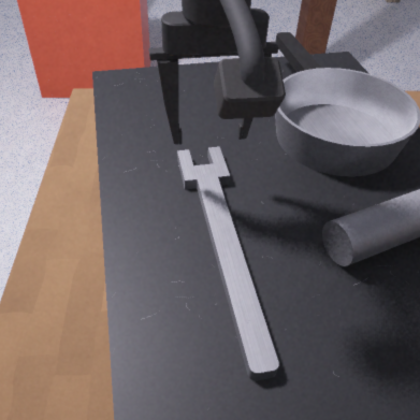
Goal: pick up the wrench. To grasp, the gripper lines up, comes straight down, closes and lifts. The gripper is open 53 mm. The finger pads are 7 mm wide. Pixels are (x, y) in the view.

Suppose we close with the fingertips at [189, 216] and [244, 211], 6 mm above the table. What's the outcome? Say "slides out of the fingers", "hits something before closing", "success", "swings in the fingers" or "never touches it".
success
